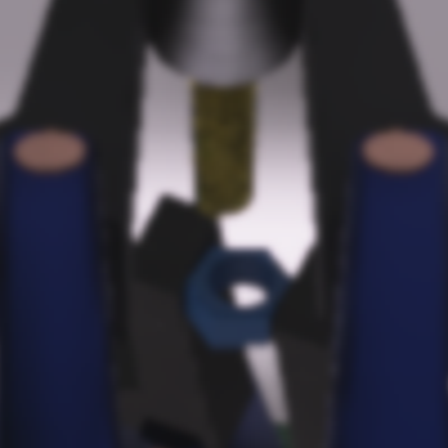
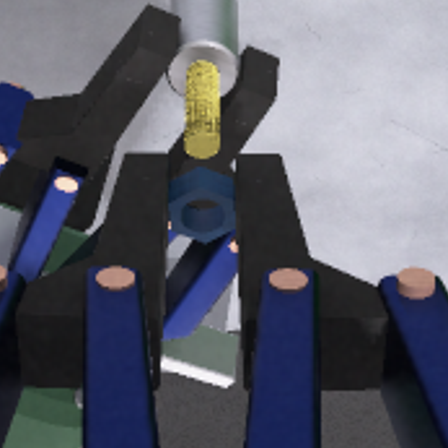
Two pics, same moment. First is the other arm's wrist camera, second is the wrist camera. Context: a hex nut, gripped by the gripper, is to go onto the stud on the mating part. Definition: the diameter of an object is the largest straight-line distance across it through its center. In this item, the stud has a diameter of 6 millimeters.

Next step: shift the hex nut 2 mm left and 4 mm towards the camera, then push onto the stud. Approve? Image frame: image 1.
Yes. It's already straight, so go ahead.
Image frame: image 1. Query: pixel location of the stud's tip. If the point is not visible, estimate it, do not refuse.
[223, 196]
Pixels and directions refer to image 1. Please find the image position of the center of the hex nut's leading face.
[240, 279]
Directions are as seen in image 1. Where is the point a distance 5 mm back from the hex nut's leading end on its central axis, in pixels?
[240, 310]
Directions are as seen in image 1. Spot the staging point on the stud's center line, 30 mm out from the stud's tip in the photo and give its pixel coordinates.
[223, 390]
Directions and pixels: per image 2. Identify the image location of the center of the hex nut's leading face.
[202, 193]
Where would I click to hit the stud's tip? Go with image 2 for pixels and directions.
[201, 145]
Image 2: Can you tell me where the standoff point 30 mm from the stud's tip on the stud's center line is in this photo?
[200, 277]
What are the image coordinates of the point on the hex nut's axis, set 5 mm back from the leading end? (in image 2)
[202, 215]
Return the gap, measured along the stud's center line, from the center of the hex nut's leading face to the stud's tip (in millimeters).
17 mm
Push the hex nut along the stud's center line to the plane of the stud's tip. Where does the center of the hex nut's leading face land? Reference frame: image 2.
[203, 124]
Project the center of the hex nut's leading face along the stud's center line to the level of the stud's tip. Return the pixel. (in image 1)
[241, 165]
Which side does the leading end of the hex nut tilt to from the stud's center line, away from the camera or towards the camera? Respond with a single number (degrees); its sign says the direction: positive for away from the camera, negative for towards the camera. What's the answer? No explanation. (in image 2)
0.0
